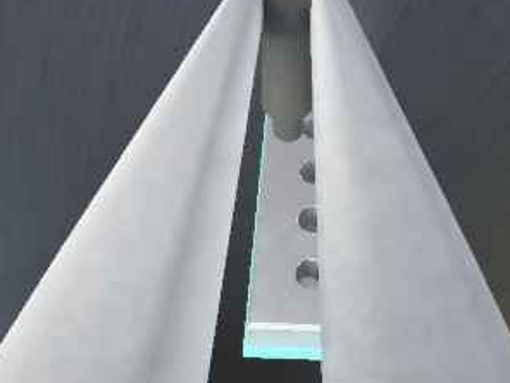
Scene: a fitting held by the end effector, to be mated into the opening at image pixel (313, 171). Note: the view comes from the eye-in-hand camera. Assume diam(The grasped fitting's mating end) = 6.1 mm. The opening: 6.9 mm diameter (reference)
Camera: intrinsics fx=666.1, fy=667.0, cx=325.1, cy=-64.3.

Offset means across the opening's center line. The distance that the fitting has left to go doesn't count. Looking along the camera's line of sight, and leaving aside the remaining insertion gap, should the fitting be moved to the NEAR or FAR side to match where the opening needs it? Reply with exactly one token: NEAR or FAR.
FAR
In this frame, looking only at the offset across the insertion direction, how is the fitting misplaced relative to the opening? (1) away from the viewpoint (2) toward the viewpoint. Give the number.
2
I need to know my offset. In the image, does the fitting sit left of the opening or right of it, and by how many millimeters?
Left of it, 6.2 mm
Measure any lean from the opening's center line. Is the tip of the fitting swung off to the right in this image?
Yes.
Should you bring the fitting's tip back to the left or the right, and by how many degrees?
The left, 2°
